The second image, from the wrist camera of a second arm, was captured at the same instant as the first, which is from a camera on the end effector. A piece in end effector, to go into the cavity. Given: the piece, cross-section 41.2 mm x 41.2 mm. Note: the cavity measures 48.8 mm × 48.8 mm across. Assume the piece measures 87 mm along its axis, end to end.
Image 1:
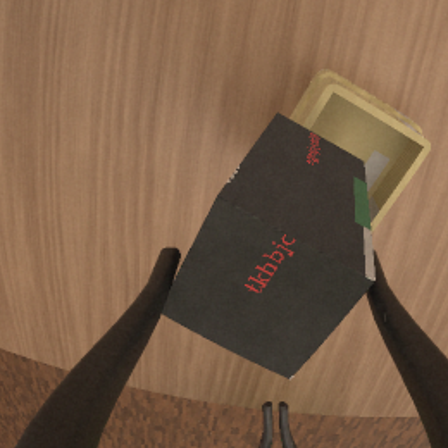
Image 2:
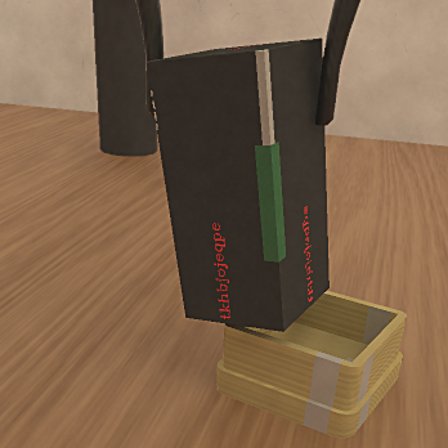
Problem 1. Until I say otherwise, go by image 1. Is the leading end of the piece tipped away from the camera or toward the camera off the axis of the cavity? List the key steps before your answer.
Leading end at (297, 176)
50 mm back along its center line: (279, 231)
If it were straight, that would be at (304, 236)
The difference has a component of 10.3 px toward the camera
At about 2.71 px/mm, that's 10.3 / 2.71 = 3.8 mm
Its back end leans asin(3.8 / 50) = 4° that way, so its leading end points away from the camera
Final answer: away
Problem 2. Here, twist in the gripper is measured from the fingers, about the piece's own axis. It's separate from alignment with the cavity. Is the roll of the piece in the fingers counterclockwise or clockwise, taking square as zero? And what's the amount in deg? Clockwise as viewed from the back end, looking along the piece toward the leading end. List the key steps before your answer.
Across its leading end, its midline runs from (255, 153) to (338, 200)
Square in the fingers, that would run from (250, 174) to (345, 179)
So it's rolled about 28° clockwise
Final answer: clockwise, 28°
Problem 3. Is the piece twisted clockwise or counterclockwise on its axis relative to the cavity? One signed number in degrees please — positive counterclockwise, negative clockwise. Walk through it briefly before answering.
Across its leading end, its midline runs from (255, 153) to (338, 200)
Matched to the cavity, that would run from (255, 152) to (338, 201)
So it's rolled about 2° counterclockwise
Final answer: 2
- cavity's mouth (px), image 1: (350, 166)
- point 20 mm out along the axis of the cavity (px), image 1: (358, 184)
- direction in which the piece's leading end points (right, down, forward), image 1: [0.16, -0.31, 0.94]
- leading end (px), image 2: (259, 303)
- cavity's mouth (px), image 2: (318, 318)
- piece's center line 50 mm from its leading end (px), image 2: (247, 169)
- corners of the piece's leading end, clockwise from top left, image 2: (185, 318), (238, 279), (329, 288), (283, 332)
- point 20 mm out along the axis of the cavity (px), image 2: (325, 270)
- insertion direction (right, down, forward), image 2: [-0.05, 0.84, 0.53]
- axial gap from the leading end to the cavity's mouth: 6.1 mm
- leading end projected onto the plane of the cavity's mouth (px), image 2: (257, 317)
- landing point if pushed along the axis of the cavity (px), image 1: (296, 171)
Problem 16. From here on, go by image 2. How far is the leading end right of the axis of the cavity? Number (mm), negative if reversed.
-23.6
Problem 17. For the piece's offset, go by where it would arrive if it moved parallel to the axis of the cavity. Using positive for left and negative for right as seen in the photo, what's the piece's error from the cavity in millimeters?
+23.6 mm
